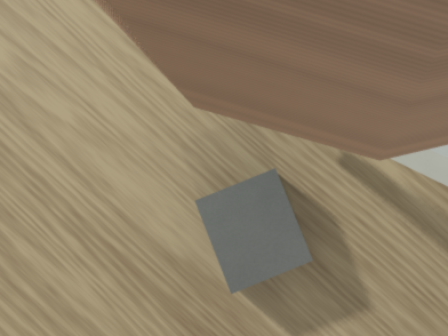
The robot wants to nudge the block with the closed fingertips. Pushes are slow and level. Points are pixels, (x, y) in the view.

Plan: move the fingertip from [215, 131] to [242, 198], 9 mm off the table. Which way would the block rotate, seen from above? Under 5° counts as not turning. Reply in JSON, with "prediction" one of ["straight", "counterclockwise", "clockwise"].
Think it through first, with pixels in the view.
In the view, it goes mostly down.
The center of mass is at [254, 229].
The push's line passes through the center of mass.
Pushing down, through the center of mass, slides it with almost no turn.
Answer: {"prediction": "straight"}
